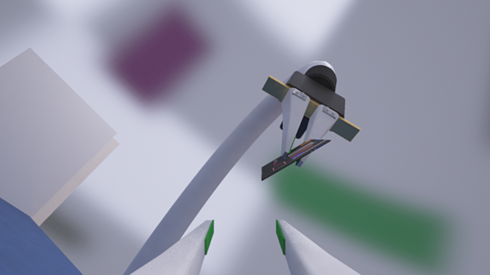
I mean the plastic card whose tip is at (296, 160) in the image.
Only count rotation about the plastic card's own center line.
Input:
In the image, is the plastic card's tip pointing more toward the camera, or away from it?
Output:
toward
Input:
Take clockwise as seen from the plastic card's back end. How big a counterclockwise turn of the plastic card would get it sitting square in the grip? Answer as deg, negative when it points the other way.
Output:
-28
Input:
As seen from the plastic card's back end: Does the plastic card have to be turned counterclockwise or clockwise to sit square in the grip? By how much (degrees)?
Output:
28° clockwise
